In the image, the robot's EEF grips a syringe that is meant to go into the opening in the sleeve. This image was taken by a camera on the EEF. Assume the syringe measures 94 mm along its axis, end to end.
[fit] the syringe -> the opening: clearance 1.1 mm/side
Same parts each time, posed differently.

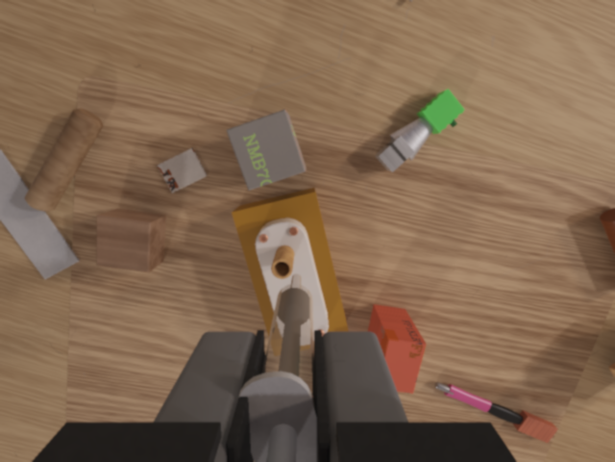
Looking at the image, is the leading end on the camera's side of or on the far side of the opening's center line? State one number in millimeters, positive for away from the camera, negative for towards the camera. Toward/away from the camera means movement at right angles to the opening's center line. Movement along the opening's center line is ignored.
-1.0
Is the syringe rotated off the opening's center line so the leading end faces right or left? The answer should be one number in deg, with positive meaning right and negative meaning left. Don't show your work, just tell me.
0
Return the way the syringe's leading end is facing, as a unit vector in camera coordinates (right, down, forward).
[0.00, -0.23, 0.97]

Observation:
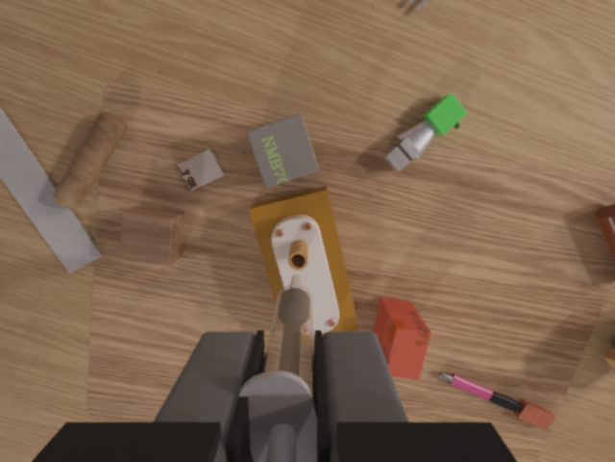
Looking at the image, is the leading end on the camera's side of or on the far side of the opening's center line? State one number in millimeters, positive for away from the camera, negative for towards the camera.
0.0
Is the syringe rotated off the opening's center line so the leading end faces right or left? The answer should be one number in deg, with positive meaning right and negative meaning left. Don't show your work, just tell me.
0
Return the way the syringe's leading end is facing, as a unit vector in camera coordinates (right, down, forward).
[0.00, -0.23, 0.97]

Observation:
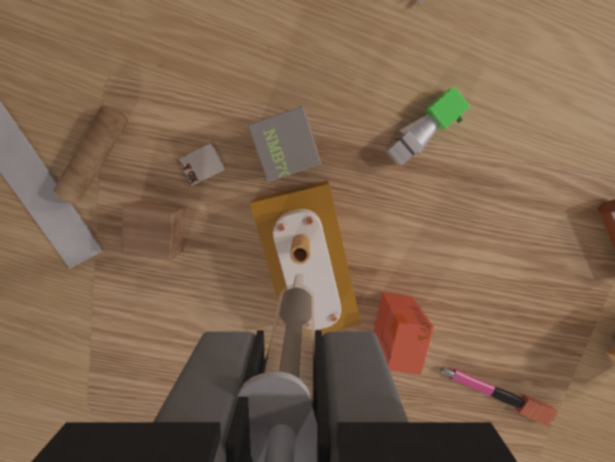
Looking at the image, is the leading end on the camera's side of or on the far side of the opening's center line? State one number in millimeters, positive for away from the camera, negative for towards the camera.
2.6
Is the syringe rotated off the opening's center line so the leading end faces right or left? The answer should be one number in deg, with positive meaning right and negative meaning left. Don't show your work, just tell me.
1
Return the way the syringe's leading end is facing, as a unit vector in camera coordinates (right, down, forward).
[0.02, -0.24, 0.97]

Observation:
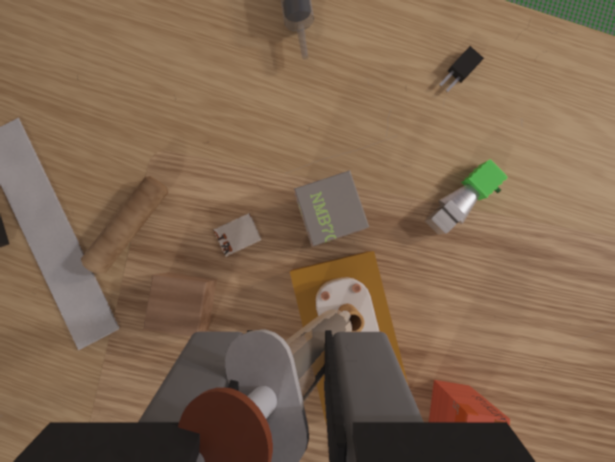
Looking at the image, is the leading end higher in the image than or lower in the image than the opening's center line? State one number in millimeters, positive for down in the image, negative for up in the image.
-3.5
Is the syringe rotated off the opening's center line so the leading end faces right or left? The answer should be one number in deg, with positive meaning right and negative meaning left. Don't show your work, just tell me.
17
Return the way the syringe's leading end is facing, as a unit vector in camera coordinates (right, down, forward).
[0.30, 0.04, 0.95]
